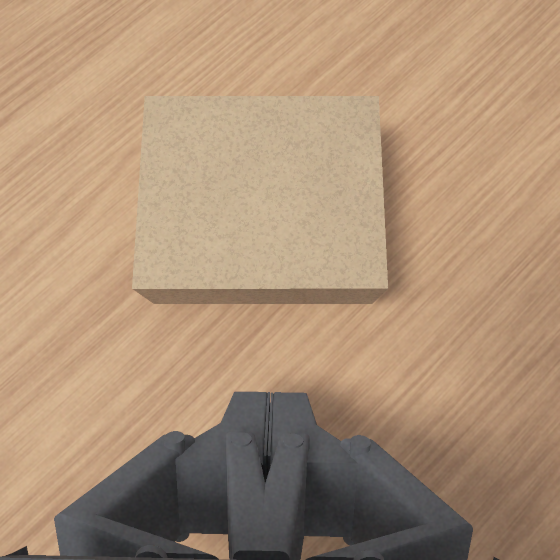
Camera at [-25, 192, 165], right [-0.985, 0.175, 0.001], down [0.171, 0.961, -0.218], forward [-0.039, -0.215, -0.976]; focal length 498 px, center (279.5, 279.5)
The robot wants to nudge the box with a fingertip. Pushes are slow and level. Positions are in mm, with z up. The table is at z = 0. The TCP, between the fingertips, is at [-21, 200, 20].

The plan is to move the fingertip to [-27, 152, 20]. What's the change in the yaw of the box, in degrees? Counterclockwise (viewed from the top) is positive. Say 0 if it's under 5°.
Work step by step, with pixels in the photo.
The push goes from [269, 424] to [261, 257].
In the photo, it goes mostly up.
The center of mass is at [262, 203]. Projected to the push's height, it's at [261, 194].
The push's line passes through the center of mass.
Pushing up, through the center of mass, slides it with almost no turn.
Answer: 0
